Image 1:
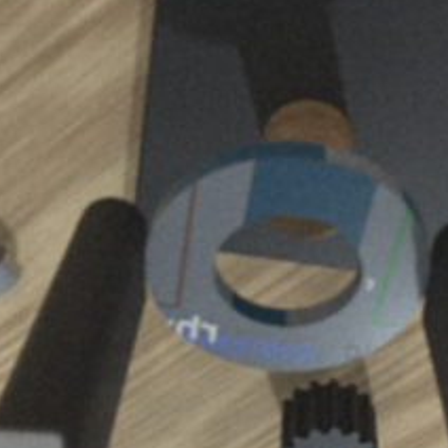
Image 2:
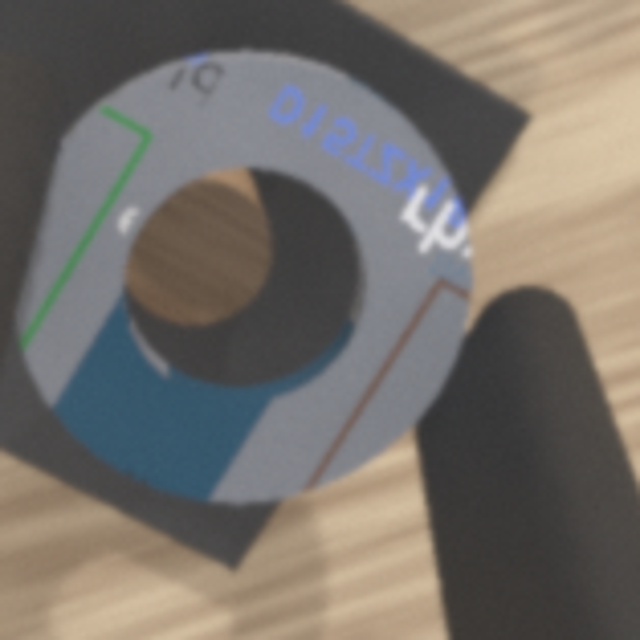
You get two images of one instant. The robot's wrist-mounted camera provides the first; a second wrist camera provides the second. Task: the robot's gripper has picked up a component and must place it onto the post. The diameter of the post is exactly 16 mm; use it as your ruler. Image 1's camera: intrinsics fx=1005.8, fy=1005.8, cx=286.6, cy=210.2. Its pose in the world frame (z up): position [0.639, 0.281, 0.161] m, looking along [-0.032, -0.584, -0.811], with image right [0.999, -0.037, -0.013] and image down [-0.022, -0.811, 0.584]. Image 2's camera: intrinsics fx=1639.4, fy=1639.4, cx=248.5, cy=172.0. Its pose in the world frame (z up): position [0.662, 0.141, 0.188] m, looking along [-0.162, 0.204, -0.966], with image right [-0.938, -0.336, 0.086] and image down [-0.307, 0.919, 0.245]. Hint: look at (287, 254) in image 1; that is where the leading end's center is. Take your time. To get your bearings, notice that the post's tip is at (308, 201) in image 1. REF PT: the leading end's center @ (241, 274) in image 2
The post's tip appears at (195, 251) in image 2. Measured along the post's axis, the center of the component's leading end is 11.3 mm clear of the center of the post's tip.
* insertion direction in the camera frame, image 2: [-0.09, -0.25, 0.97]
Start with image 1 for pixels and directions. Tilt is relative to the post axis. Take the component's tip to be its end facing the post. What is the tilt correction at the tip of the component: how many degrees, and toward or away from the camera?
2° away from the camera
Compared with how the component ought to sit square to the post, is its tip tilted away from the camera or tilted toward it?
Toward it
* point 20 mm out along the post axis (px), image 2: (207, 314)
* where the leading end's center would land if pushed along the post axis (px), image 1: (288, 212)
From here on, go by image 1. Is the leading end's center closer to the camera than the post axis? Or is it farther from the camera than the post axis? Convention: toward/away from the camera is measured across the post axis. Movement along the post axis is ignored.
farther
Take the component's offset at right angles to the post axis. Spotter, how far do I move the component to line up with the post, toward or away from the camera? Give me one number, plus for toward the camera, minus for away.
+2.4 mm
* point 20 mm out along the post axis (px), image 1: (308, 278)
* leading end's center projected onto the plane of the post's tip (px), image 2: (232, 241)
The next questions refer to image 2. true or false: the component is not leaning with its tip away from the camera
false
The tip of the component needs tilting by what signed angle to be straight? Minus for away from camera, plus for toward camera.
+2°
